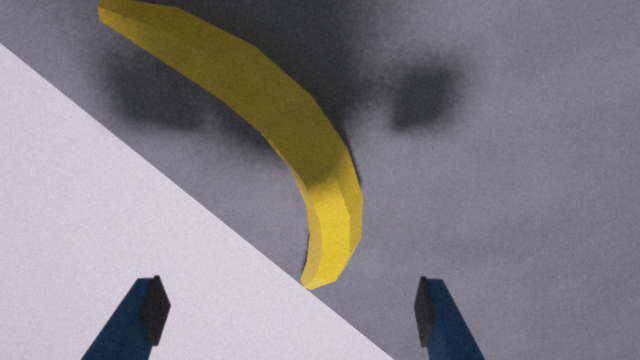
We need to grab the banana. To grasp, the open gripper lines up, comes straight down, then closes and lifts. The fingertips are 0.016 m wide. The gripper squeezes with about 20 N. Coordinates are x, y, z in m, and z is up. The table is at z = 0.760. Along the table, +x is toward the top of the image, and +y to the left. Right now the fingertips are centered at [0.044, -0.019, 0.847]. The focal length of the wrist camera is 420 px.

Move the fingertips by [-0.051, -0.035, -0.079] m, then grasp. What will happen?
It's held firmly, and lifts cleanly.
